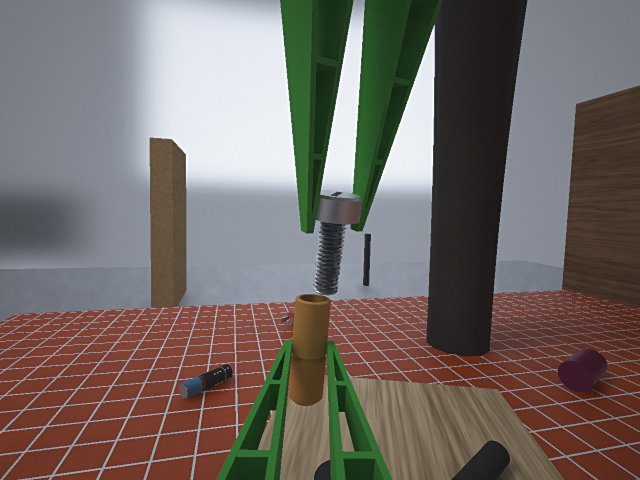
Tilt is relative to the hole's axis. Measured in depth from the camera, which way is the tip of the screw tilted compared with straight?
Away from the camera
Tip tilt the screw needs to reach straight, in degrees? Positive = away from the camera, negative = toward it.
-9°
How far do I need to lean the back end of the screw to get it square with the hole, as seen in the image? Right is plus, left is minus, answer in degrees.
-2°
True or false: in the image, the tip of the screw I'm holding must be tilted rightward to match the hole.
True
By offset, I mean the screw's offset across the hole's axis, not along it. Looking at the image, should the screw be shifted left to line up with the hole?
Yes
